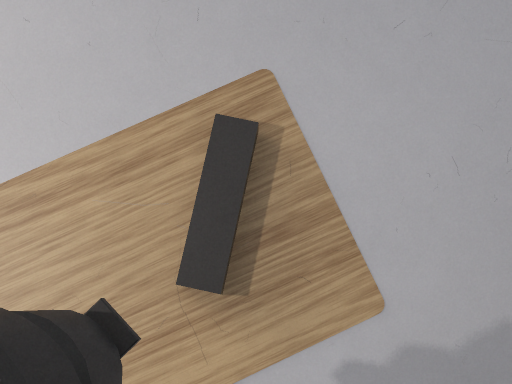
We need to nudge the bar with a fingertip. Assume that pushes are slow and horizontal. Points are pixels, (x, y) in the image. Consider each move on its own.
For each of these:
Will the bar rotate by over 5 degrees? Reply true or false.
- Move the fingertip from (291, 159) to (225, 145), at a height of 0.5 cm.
true
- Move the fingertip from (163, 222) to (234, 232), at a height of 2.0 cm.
true
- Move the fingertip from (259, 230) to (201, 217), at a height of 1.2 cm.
true
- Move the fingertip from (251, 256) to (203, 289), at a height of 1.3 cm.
true
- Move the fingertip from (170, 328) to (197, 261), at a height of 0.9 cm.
false
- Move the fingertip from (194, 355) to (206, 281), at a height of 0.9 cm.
false
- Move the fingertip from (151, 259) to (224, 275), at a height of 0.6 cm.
true
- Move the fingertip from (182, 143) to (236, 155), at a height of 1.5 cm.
true
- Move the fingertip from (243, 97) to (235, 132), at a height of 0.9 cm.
false
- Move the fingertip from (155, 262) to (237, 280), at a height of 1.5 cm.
true
